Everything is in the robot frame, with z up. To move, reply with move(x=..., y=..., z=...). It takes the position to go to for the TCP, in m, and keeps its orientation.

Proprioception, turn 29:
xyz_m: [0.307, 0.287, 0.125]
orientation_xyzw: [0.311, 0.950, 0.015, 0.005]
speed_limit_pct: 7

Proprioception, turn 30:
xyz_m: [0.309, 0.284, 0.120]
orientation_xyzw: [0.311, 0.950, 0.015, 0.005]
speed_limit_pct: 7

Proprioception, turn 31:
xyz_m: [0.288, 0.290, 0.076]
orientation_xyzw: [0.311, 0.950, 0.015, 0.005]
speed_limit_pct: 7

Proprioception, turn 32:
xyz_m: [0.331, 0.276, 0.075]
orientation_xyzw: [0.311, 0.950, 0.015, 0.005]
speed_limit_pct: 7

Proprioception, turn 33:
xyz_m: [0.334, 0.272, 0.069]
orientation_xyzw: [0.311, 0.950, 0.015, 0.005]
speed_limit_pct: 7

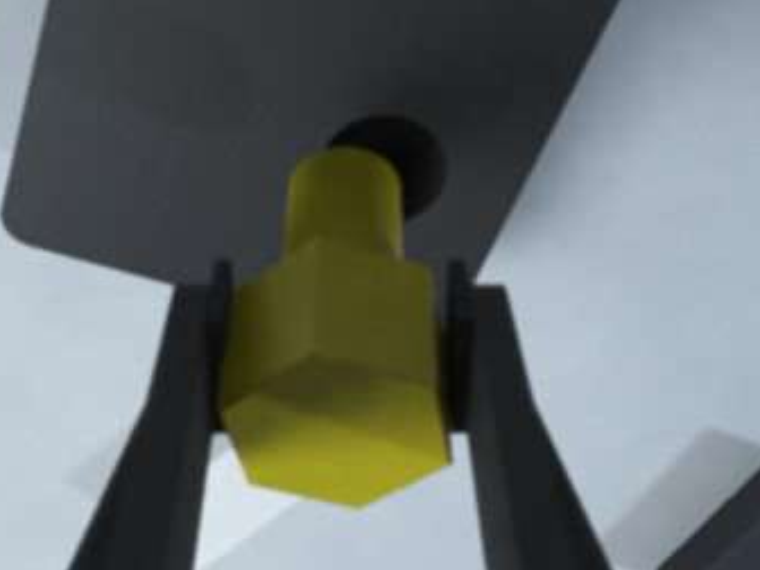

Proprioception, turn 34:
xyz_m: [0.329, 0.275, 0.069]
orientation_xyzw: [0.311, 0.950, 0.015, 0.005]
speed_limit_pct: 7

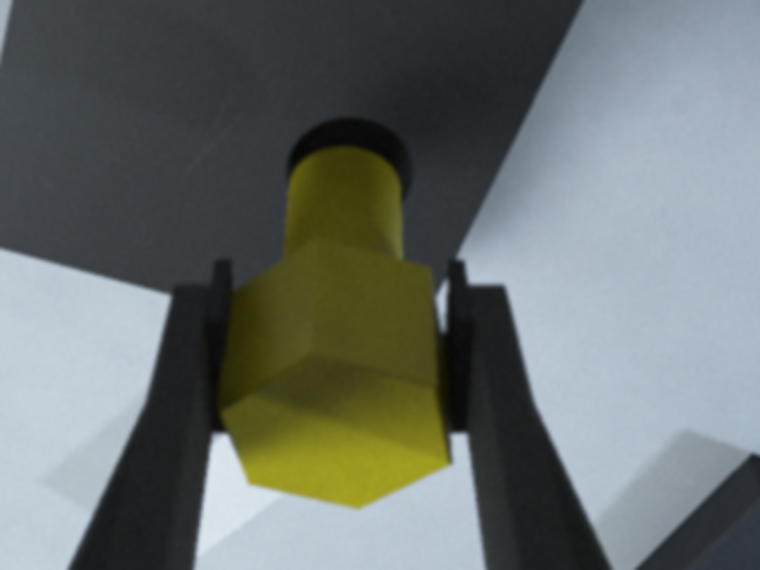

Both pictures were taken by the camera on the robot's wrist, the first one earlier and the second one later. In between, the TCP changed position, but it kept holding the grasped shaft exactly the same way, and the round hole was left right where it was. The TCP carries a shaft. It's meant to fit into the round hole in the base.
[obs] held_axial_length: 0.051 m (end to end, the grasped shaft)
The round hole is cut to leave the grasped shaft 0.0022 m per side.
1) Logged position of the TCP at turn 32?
[0.331, 0.276, 0.075]
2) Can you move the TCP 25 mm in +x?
move(x=0.354, y=0.275, z=0.069)
